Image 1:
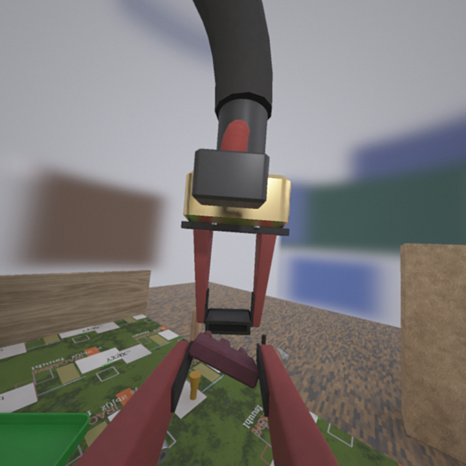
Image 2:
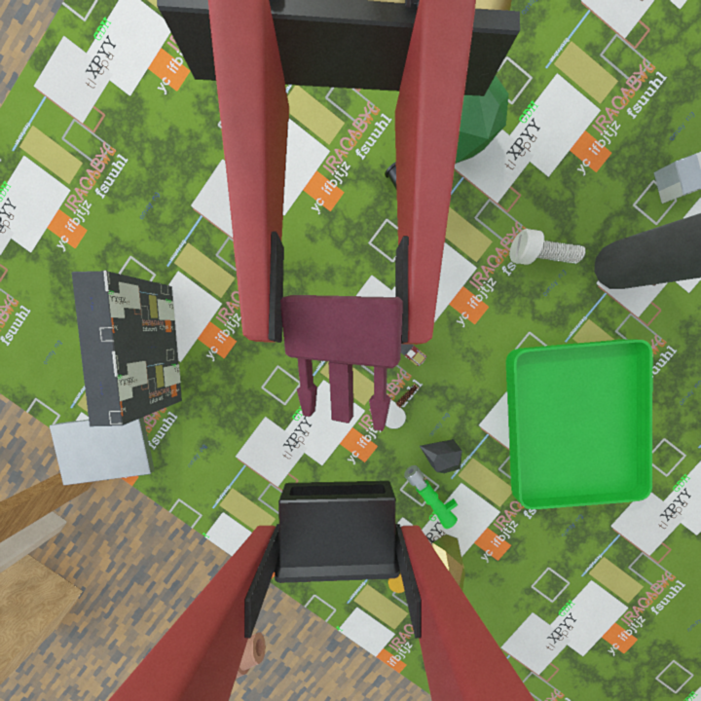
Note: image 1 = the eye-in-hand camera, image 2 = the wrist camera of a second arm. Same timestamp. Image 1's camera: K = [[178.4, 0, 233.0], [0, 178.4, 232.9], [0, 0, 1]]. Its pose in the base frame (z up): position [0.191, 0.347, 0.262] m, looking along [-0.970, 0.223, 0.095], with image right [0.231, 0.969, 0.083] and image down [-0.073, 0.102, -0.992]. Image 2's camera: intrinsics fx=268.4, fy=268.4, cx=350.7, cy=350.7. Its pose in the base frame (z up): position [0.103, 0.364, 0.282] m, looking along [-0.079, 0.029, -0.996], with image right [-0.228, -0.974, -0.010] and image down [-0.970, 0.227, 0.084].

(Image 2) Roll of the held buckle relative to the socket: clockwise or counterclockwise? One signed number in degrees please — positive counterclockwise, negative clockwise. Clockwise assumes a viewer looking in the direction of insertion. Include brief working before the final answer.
Across its leading end, its midline runs from [305, 412] to [384, 427]
Matched to the socket, that would run from [300, 421] to [385, 417]
So it's rolled about 23° clockwise
=> -23

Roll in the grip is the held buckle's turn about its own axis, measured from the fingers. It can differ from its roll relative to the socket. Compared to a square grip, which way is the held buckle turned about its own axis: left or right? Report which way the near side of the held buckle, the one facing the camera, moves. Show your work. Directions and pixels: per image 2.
Across its leading end, its midline runs from [305, 412] to [384, 427]
Square in the fingers, that would run from [300, 421] to [385, 417]
So it's rolled about 22° left
=> Left

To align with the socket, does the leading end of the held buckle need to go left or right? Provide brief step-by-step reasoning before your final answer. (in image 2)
Leading end at [342, 419], socket at [337, 489]
Gap along the axis ≈ 22.0 mm
Pushed straight in, it lands at [342, 491]
Its miss has a component of 5.0 px right
Scale that way ≈ 3.31 px/mm
Offset = 5.0 / 3.31 = 1.5 mm
=> Left

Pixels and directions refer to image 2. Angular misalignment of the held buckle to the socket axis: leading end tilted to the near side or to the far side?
Far side
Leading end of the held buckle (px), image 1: [224, 342]
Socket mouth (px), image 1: [227, 327]
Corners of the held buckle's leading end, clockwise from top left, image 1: [207, 329], [244, 348], [241, 355], [204, 336]
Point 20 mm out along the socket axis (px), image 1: [226, 342]
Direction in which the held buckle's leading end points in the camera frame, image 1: [-0.04, 0.32, 0.94]
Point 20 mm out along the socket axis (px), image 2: [337, 425]
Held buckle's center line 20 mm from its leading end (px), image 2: [340, 355]
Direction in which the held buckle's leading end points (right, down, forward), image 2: [0.02, 0.95, 0.32]
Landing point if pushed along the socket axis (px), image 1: [225, 326]

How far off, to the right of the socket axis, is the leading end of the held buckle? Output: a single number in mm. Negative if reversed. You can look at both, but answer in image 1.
-1.5

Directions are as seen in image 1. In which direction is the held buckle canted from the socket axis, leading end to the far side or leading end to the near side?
Far side

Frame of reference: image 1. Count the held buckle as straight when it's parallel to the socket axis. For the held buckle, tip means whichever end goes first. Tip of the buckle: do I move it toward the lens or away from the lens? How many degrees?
Toward the lens, 15°
